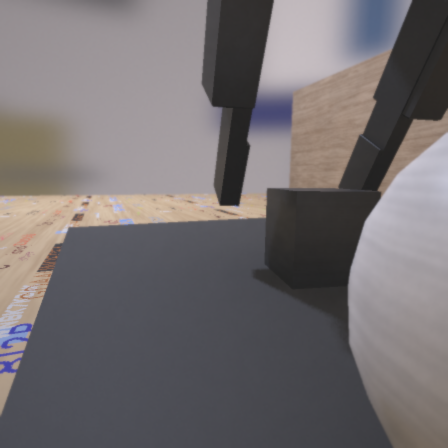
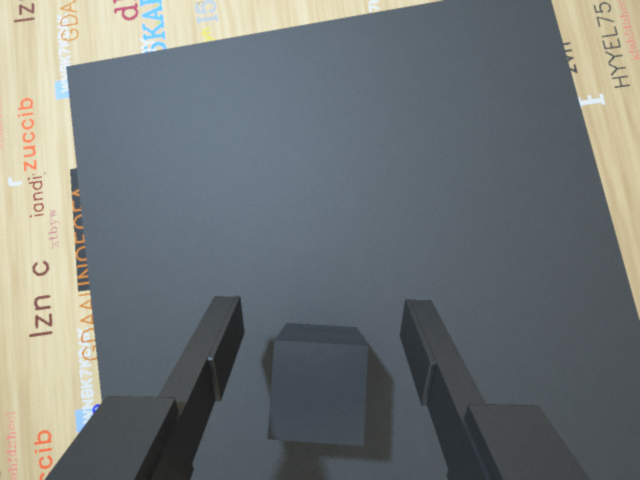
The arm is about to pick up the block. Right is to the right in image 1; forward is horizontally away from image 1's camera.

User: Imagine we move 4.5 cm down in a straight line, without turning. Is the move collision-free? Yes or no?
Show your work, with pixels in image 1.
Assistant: Path of the gripper's tip: (292, 196) to (289, 266)
Height above the table: 4.0 cm to -0.5 cm
After 3.5 cm, a finger hits the table at (237, 265).
Answer: No
